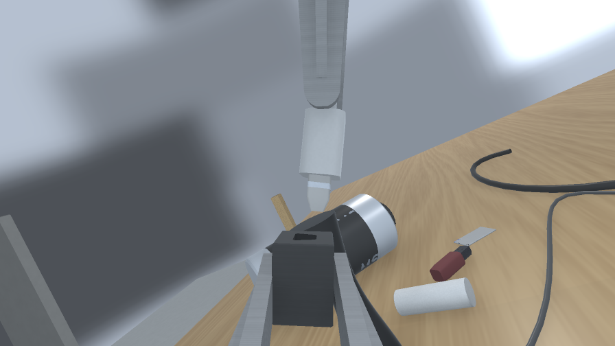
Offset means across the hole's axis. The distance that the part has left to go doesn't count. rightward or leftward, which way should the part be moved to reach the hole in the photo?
leftward
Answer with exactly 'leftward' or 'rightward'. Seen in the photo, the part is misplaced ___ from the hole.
rightward
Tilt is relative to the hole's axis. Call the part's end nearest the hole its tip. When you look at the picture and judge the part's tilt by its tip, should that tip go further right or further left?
The tip should go further right.
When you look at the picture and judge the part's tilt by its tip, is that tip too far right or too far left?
The tip is too far left.
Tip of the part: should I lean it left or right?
Right.
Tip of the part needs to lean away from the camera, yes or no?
Yes
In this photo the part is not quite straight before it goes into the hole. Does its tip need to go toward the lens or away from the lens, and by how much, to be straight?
Away from the lens, 6.4°
